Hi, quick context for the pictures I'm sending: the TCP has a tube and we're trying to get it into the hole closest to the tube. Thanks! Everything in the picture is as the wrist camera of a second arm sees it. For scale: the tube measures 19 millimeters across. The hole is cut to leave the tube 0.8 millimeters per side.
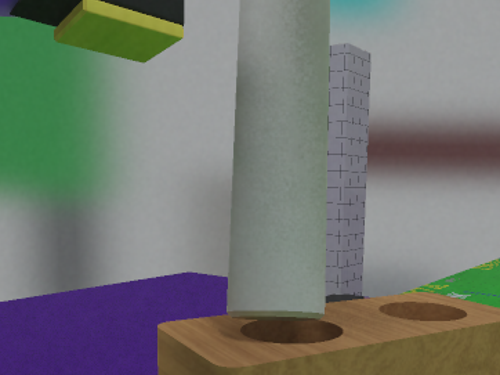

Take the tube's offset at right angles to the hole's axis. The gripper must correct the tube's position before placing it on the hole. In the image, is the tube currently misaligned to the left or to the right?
To the left

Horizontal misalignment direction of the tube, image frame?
left

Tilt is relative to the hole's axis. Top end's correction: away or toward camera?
toward

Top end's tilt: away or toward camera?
away

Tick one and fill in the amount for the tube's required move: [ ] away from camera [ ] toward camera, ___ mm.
Away from camera, 3.4 mm

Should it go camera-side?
No.

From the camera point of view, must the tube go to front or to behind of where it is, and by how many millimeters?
To behind, 3.4 mm
